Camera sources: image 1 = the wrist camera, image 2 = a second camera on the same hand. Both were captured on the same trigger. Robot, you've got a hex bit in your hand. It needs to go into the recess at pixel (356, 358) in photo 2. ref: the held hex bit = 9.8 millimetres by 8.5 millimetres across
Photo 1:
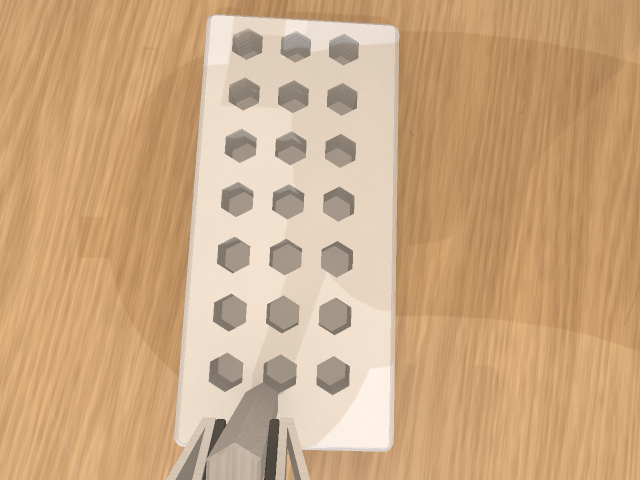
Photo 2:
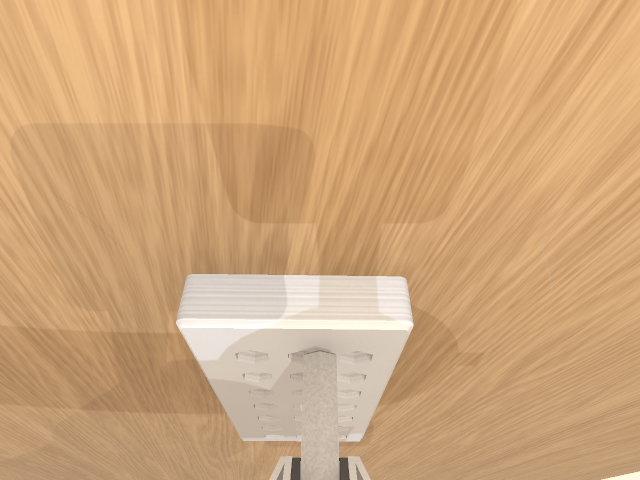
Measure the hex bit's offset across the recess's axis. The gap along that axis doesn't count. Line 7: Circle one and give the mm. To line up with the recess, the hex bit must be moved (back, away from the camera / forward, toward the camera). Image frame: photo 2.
Back, away from the camera, 7.4 mm

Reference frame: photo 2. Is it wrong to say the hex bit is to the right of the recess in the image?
Yes

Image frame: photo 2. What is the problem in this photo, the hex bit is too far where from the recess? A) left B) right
A
